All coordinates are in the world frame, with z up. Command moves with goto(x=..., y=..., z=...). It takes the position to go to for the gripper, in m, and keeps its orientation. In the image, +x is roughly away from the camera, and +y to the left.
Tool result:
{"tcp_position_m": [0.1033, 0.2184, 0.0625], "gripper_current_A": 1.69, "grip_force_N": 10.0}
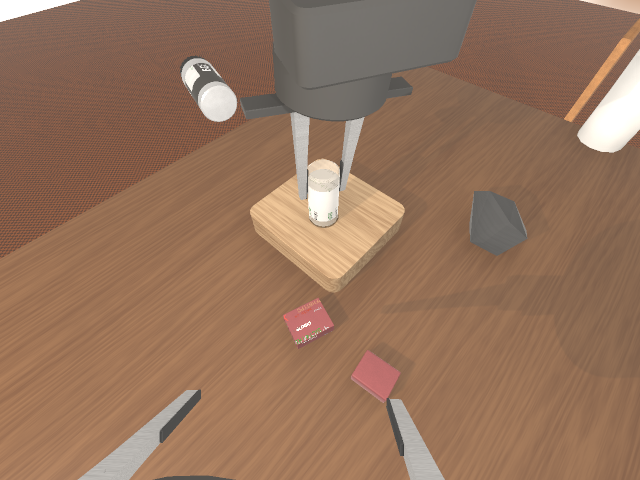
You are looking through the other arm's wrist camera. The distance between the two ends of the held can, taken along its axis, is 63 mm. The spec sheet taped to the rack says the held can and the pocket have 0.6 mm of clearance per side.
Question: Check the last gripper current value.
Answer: 1.69 A
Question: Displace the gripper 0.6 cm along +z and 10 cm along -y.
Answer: goto(x=0.1033, y=0.1184, z=0.0685)
